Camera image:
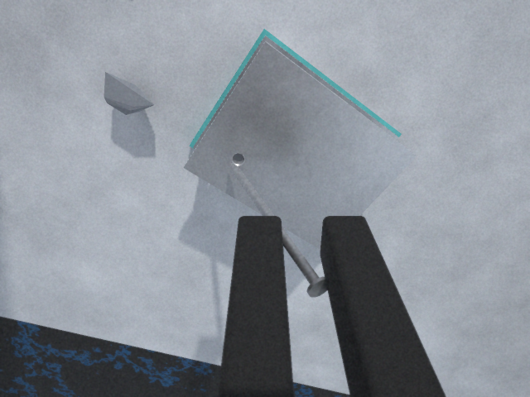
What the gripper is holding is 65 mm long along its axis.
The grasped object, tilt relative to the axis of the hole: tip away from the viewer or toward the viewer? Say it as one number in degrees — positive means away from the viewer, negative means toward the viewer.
-6

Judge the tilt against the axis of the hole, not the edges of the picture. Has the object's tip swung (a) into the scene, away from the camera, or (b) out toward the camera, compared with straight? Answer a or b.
b

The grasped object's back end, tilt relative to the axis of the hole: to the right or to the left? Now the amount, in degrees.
27° right

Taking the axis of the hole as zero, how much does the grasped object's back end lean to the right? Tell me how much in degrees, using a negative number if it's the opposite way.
27

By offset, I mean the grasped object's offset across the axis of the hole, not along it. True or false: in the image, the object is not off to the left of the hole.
False

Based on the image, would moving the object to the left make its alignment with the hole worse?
Yes

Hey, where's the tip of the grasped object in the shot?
(230, 163)

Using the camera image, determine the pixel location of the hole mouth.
(238, 159)

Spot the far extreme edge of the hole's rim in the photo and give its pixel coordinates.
(237, 164)

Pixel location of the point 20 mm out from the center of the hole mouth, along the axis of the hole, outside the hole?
(234, 181)

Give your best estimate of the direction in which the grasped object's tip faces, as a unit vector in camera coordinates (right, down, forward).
[-0.43, -0.58, 0.69]

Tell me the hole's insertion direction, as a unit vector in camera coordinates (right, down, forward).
[0.00, -0.48, 0.88]

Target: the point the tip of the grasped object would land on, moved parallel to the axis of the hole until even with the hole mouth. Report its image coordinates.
(231, 159)

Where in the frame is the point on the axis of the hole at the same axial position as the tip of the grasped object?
(237, 163)

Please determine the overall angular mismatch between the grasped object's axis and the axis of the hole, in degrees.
28
